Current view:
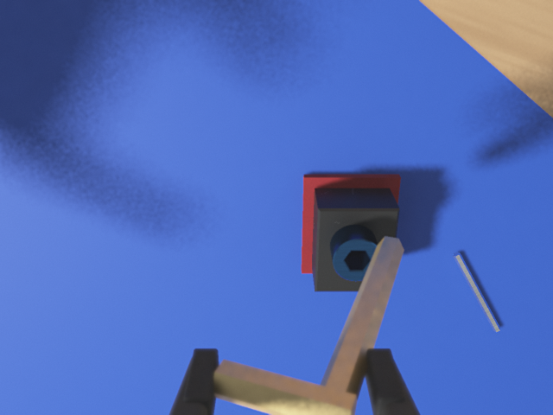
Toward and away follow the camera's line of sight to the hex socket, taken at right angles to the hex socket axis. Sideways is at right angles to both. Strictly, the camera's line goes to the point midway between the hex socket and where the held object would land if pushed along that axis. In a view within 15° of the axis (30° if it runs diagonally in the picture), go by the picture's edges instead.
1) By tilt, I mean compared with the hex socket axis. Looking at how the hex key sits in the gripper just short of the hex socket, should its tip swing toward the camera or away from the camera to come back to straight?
Its tip should swing 7.7° toward the camera.
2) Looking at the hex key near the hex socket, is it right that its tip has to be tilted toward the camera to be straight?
Yes
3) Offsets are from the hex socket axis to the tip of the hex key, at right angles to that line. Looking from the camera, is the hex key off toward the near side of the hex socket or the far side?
Near side
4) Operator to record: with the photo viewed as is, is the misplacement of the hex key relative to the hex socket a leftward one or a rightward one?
Rightward
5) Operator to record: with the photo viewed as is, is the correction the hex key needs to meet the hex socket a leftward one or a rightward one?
Leftward
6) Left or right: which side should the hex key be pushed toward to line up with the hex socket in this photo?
left
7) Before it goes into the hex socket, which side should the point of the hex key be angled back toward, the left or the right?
It should be angled back toward the left.
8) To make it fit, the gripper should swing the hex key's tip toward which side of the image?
Left
